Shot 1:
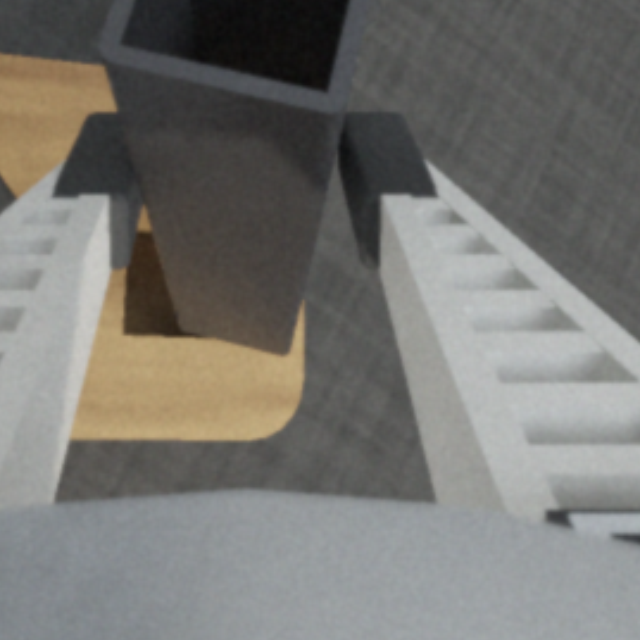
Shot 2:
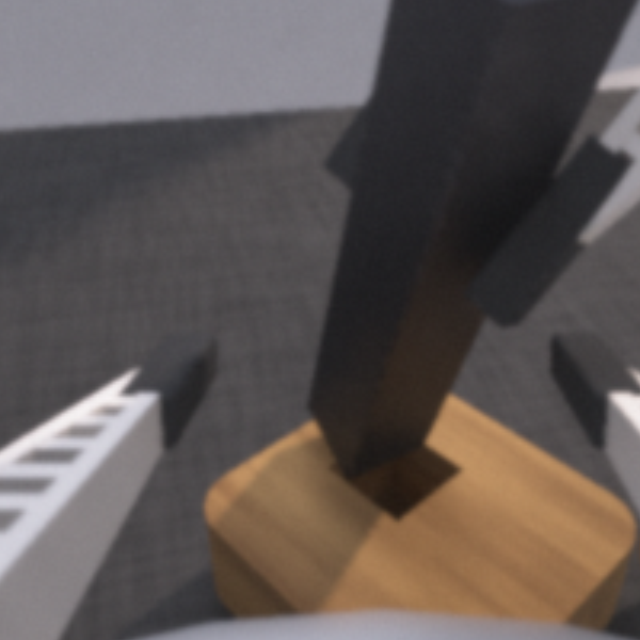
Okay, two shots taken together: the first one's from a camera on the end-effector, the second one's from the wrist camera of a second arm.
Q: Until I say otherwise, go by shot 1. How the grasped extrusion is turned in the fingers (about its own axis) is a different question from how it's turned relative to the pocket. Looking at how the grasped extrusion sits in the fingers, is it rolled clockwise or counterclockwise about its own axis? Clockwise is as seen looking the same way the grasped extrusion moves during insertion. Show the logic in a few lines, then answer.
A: Across its tip, its midline runs from (191, 273) to (302, 301)
Square in the fingers, that would run from (189, 287) to (303, 287)
So it's rolled about 14° clockwise
So: Clockwise
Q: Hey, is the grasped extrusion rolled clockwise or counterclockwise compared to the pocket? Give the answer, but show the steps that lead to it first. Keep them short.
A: Across its tip, its midline runs from (191, 273) to (302, 301)
Matched to the pocket, that would run from (189, 287) to (303, 287)
So it's rolled about 14° clockwise
So: Clockwise
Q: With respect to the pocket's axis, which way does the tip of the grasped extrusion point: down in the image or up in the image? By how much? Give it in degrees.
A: Down, 13°
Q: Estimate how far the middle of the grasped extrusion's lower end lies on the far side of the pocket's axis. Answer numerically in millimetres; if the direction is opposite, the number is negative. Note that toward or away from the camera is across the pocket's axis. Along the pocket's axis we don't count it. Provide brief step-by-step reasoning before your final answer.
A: Shot 1: tip at (246, 287), pocket at (181, 278)
Shot 2: tip at (366, 423), pocket at (395, 468)
Let g be the gap along the axis, d the offset away from shot 1's camera, and s the offset downward in shot 1
s ≈ 4.1 mm
In shot 1 it looks 10.6 mm out along the axis: 0.3 g + 0.95 d - 0.03 s = 10.6
In shot 2 it looks 9.1 mm out along the axis: 0.7 g + 0.32 d + 0.64 s = 9.1
Solving: g = 4.8 mm, d = 9.8 mm
So: 9.8
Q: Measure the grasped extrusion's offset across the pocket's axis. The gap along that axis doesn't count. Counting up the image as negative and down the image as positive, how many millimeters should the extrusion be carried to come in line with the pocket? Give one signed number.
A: -4.1 mm
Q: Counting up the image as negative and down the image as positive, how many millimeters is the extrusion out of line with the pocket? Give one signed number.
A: +4.1 mm
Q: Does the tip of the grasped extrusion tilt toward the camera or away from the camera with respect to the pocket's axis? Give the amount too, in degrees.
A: Away, 18°
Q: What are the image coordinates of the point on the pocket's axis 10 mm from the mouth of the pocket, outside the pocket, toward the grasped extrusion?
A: (199, 273)
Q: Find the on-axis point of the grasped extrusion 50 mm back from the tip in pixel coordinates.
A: (247, 203)
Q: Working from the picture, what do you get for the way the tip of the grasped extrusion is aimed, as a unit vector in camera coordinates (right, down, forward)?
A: [0.00, 0.42, 0.91]
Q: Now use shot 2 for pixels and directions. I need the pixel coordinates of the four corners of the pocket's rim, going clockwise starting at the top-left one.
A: (327, 467), (394, 422), (463, 469), (397, 522)
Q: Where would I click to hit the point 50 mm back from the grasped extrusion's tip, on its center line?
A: (412, 286)
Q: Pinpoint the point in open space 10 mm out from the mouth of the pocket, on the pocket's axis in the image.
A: (397, 433)
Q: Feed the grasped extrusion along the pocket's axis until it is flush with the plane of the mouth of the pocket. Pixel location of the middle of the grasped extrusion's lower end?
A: (365, 440)
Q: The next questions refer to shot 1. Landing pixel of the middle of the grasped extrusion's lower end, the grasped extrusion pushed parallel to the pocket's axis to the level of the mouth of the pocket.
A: (237, 289)
